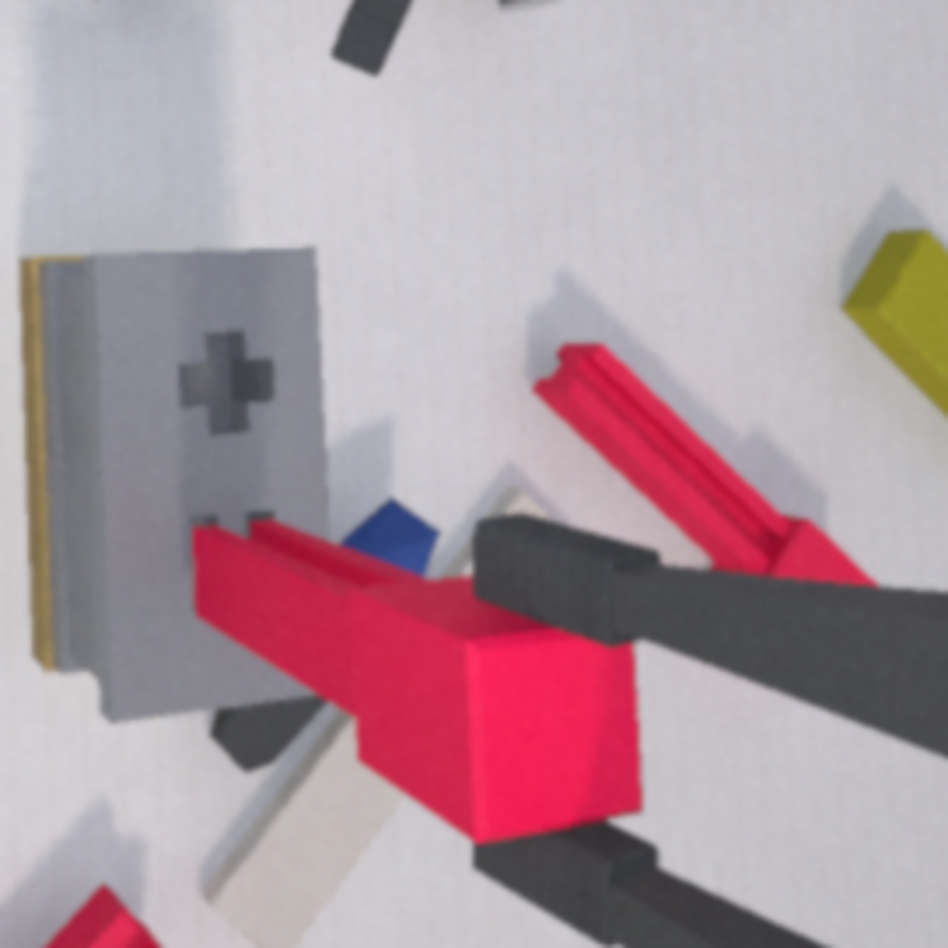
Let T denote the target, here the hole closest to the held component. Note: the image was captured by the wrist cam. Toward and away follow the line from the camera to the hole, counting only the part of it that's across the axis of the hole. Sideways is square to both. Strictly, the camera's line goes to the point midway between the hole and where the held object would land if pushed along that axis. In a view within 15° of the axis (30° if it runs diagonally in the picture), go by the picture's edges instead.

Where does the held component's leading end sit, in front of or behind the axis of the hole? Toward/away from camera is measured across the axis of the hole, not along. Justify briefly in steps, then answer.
Tip at (233, 566), hole at (235, 559)
Gap along the axis ≈ 6.3 mm
Pushed straight in, it lands at (220, 560)
Its miss has a component of 12.7 px toward the viewer
Scale that way ≈ 5.09 px/mm
Offset = 12.7 / 5.09 = 2.5 mm
Answer: in front

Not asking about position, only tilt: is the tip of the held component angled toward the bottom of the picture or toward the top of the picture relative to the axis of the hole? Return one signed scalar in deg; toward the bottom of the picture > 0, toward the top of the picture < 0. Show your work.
Tip at (233, 566)
50 mm back along its center line: (356, 628)
If it were straight, that would be at (356, 625)
The difference has a component of 2.9 px toward the bottom of the picture
At about 7.07 px/mm, that's 2.9 / 7.07 = 0.4 mm
Its rear end leans asin(0.4 / 50) = 0° that way
Answer: 0
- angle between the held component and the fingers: 14°
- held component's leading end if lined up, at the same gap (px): (247, 565)
